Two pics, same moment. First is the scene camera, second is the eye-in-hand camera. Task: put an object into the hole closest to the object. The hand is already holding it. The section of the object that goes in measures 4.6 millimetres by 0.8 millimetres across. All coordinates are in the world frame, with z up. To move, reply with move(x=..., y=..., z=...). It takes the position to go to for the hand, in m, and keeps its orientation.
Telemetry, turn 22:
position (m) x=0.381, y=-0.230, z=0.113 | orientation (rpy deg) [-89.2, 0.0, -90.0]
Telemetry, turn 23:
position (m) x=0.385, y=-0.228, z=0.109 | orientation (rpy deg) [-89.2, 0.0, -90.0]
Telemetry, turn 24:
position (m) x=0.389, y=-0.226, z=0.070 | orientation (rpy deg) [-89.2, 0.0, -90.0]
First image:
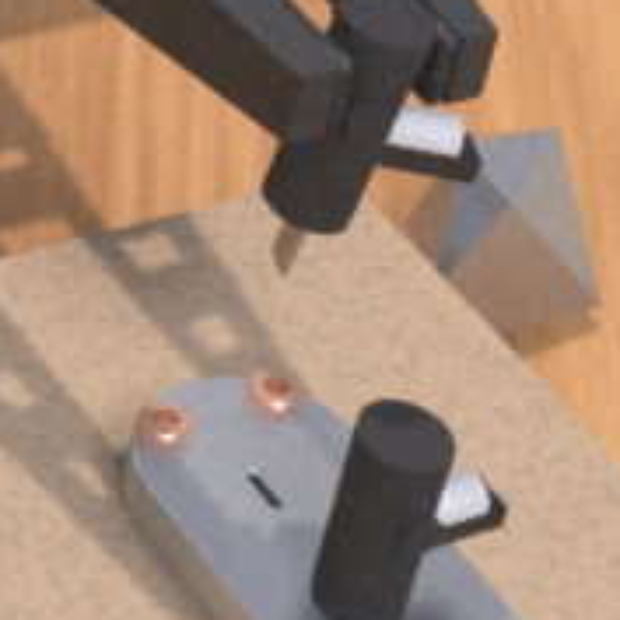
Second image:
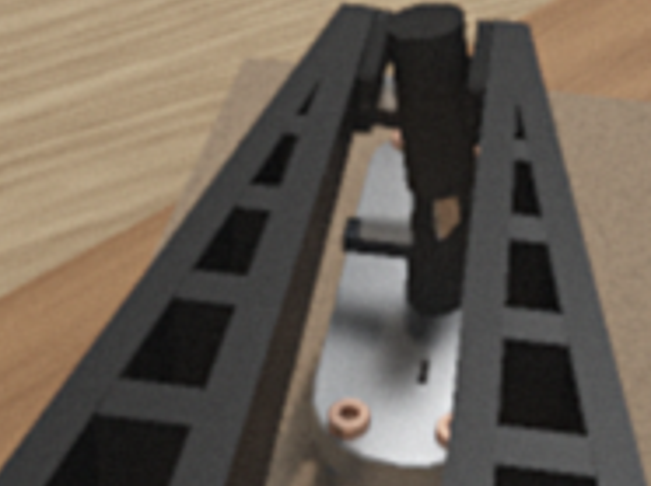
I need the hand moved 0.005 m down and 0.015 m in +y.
move(x=0.389, y=-0.211, z=0.065)

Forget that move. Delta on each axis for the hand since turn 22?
x=0.008, y=0.004, z=-0.043
